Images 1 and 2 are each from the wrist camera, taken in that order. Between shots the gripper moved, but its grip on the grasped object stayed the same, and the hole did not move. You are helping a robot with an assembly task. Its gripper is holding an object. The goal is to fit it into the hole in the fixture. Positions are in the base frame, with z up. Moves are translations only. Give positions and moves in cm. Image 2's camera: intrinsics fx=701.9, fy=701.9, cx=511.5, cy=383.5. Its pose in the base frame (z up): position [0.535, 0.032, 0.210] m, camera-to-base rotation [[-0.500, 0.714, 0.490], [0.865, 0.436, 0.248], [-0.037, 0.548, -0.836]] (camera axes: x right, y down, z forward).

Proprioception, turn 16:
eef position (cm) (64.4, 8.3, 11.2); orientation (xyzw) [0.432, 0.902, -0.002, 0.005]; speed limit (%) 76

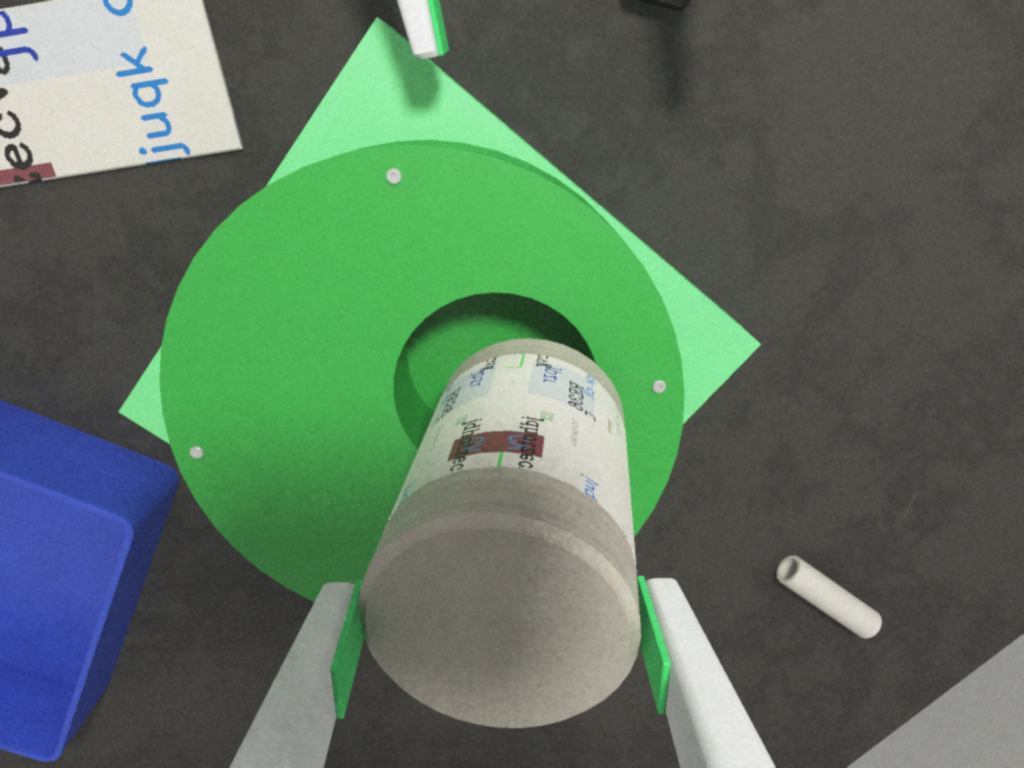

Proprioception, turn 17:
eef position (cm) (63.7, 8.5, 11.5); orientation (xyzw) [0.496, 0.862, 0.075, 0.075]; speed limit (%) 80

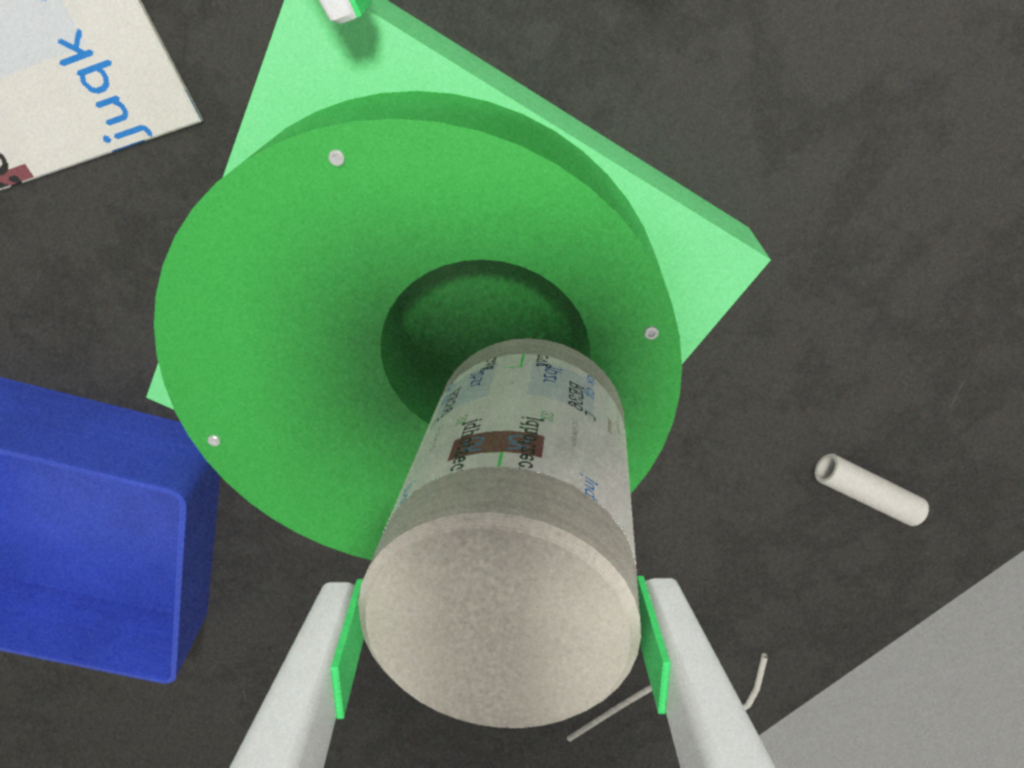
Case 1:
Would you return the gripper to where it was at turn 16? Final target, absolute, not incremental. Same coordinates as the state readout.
(64.4, 8.3, 11.2)
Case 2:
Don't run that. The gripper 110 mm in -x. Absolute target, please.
(52.7, 8.5, 11.5)
